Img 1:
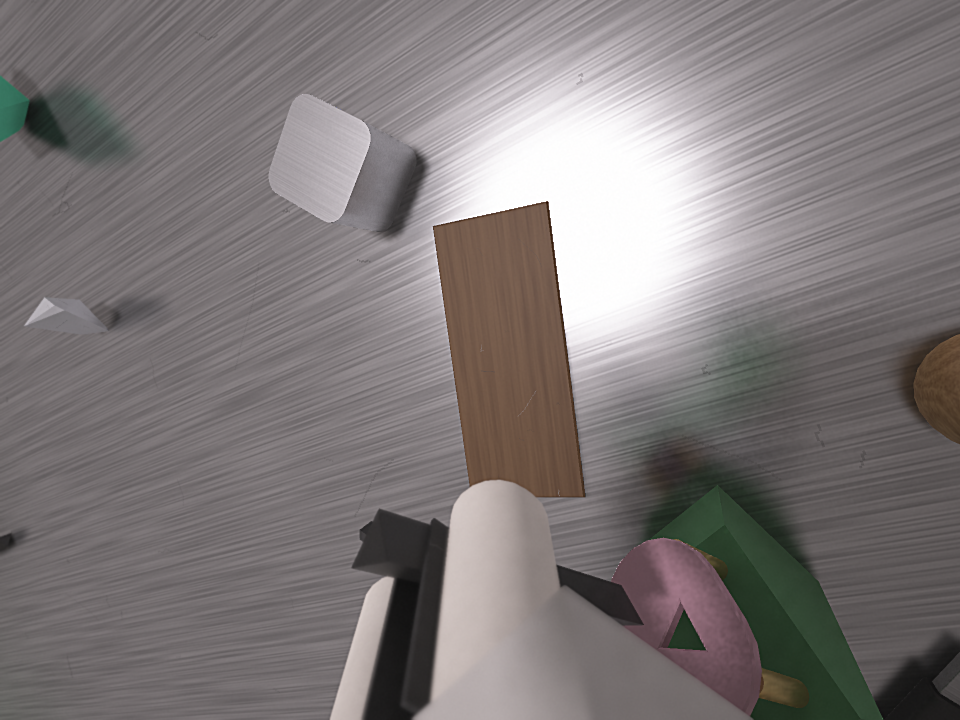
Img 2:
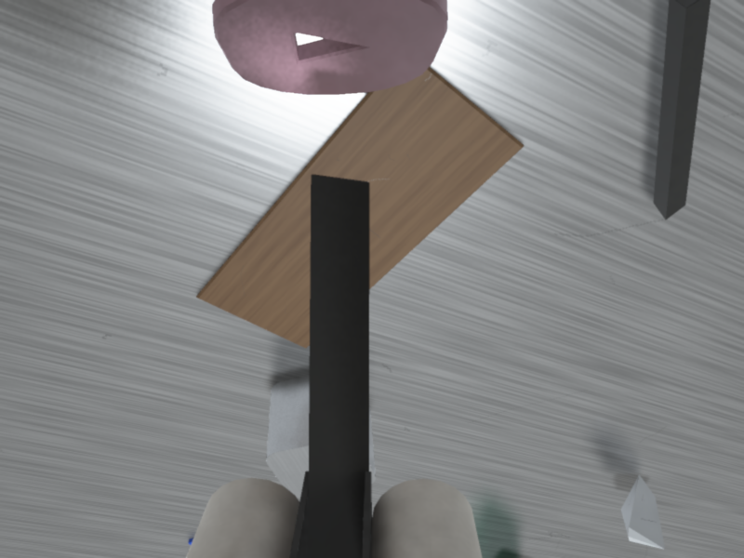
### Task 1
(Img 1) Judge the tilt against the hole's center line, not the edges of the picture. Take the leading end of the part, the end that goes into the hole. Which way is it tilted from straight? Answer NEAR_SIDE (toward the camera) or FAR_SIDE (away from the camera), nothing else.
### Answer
FAR_SIDE
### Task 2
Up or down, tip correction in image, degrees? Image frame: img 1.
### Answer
Down 2°
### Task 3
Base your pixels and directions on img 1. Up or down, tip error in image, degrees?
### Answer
Up 2°
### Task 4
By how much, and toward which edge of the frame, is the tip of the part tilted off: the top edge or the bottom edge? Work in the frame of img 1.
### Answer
2° toward the top edge
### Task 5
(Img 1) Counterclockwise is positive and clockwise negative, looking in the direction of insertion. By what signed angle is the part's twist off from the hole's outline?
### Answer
+4°
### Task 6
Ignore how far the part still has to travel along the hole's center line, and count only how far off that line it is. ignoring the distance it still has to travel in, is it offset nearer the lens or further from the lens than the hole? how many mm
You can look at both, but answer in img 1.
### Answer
further from the lens, 1.5 mm
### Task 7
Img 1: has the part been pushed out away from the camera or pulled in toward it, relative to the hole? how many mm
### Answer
pushed out away from the camera, 1.5 mm
